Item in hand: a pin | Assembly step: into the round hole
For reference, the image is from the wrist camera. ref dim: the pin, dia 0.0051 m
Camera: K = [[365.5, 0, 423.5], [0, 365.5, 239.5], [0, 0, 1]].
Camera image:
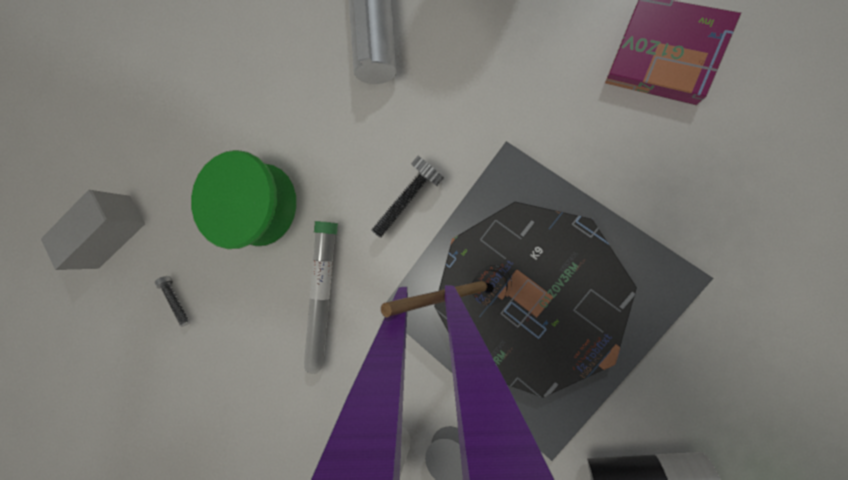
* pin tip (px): (481, 286)
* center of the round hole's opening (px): (488, 288)
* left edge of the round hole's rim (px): (483, 288)
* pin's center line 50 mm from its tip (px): (422, 300)
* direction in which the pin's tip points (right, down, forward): [0.59, -0.01, 0.80]
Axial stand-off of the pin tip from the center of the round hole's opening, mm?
Unclear from nearly end-on: roughly 0 to 16 mm. A look from the side would help.
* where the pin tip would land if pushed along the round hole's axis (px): (483, 284)
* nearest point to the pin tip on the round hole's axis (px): (486, 289)
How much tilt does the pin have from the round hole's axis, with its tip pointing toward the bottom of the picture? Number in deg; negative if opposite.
-3
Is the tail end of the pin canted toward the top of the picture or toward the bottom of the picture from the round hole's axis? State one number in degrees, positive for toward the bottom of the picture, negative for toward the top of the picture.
3
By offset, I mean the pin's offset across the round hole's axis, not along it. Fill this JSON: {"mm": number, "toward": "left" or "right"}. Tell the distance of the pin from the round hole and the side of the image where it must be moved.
{"mm": 2.4, "toward": "right"}
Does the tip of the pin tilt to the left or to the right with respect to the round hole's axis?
right
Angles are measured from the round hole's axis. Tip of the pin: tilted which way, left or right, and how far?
21° to the right
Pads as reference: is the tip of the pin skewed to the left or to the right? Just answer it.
right
